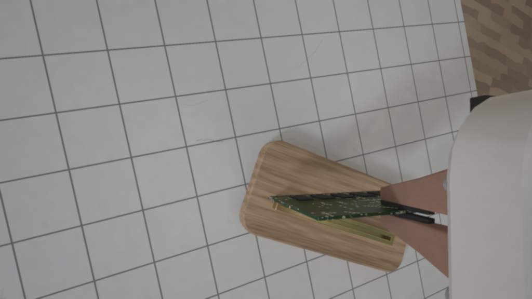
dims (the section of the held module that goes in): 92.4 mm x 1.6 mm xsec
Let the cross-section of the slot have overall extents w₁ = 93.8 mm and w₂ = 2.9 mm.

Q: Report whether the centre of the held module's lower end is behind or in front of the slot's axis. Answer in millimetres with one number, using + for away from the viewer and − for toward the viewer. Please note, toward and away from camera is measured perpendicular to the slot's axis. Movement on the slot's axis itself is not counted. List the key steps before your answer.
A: Leading end at (332, 194), slot at (340, 222)
Gap along the axis ≈ 6.8 mm
Pushed straight in, it lands at (327, 192)
Its miss has a component of 19.4 px toward the viewer
Scale that way ≈ 1.24 px/mm
Offset = 19.4 / 1.24 = 15.6 mm
Answer: -15.6

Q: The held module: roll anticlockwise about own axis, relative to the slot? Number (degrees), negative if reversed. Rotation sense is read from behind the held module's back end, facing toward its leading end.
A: 20
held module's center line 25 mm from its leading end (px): (355, 199)
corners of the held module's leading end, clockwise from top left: (271, 195), (386, 190), (386, 192), (271, 198)
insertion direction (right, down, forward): [-0.32, 0.04, 0.95]
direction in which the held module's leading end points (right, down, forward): [-0.31, 0.02, 0.95]
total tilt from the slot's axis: 1°
